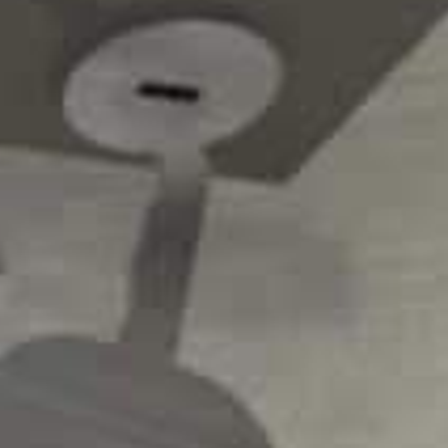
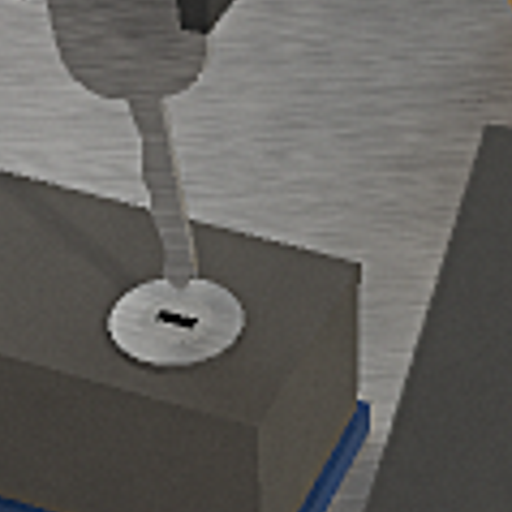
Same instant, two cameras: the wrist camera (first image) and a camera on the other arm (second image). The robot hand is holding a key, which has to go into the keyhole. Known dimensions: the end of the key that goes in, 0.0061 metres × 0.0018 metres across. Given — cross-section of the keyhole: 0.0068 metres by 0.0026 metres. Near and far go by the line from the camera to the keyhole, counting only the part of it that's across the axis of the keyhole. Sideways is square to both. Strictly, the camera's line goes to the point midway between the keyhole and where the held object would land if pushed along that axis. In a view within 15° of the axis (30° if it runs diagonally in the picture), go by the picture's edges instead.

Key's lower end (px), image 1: [183, 146]
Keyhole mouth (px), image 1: [169, 91]
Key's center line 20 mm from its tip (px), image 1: [157, 270]
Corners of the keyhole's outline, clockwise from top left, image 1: [143, 79], [205, 88], [194, 103], [133, 95]
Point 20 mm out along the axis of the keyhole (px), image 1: [173, 248]
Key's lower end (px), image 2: [182, 287]
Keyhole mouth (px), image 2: [176, 319]
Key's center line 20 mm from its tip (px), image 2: [160, 172]
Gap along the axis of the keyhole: 7.3 mm
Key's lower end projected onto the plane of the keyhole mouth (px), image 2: [184, 320]
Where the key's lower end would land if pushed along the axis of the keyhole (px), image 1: [182, 91]
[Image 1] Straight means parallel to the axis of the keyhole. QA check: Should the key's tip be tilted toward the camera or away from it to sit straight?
The tip should be tilted 19° toward the camera.
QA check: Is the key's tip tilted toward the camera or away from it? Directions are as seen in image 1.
The tip is tilted 19° away from the camera.
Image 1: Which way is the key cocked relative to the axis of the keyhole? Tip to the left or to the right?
Right
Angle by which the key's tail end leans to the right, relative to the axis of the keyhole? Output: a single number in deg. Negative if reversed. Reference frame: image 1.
-8
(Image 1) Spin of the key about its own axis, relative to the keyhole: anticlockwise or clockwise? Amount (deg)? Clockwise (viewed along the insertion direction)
Unclear from this view: somewhere between 6° clockwise and 22° anticlockwise. A closer look or another angle would help.
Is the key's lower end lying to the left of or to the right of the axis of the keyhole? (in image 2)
Right
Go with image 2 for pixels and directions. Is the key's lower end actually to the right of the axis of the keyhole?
Yes
